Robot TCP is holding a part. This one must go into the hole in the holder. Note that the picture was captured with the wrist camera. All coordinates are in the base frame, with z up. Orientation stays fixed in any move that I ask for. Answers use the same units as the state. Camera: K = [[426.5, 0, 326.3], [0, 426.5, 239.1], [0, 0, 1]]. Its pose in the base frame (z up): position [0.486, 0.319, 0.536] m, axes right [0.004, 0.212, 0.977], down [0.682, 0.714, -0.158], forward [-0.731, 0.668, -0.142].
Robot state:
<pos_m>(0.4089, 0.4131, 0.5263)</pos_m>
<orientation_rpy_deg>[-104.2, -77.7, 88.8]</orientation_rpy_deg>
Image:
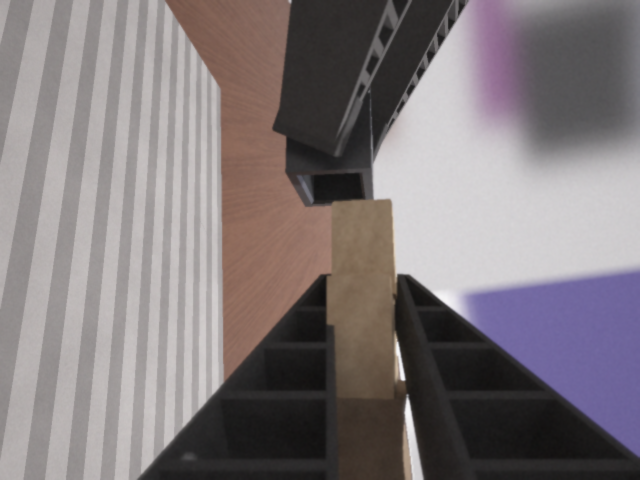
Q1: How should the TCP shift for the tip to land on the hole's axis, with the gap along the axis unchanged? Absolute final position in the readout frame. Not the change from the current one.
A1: (0.4056, 0.4160, 0.5167)
